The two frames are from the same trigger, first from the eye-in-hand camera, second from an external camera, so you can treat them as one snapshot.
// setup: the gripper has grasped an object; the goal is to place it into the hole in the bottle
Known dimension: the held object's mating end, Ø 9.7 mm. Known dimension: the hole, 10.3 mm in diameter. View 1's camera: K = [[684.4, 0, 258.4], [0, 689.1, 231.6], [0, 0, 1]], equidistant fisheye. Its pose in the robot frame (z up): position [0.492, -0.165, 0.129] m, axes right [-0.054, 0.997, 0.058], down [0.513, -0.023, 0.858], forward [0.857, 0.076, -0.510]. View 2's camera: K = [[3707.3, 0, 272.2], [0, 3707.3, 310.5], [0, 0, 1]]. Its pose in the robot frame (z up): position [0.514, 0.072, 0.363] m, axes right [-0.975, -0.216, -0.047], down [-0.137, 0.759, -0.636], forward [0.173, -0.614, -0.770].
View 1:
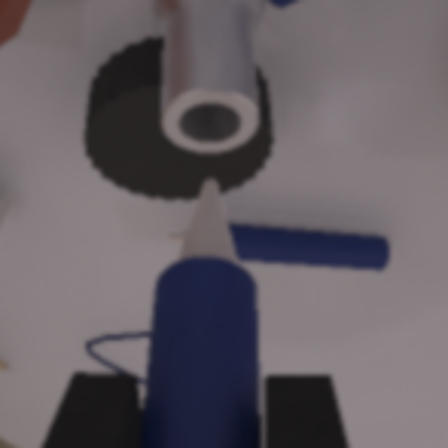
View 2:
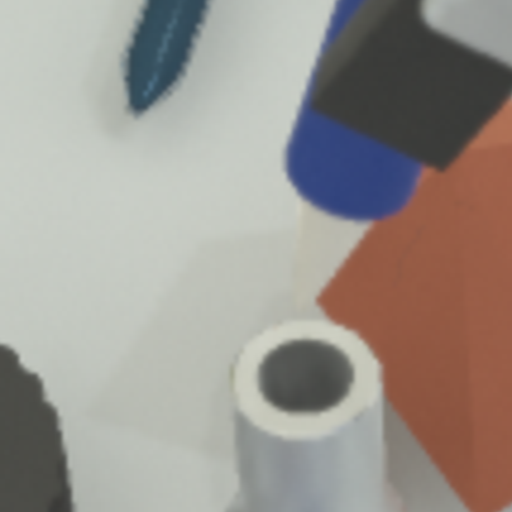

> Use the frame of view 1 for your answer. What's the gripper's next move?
Swing the object's tail end 3 degrees to the right and 15 degrees further from the camera, pivoting on its tip. Then slide it straight in.
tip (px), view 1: (210, 184)
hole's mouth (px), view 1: (210, 123)
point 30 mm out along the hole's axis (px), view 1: (214, 291)
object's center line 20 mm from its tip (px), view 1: (206, 282)
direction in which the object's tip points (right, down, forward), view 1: [-0.02, -0.69, 0.72]
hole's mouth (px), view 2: (305, 376)
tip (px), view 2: (300, 303)
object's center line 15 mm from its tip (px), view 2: (334, 211)
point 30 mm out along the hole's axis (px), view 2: (293, 188)
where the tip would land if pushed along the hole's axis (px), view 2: (305, 375)
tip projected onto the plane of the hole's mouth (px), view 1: (209, 123)

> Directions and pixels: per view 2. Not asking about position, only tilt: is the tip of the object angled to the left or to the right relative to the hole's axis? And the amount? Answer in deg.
15 degrees left
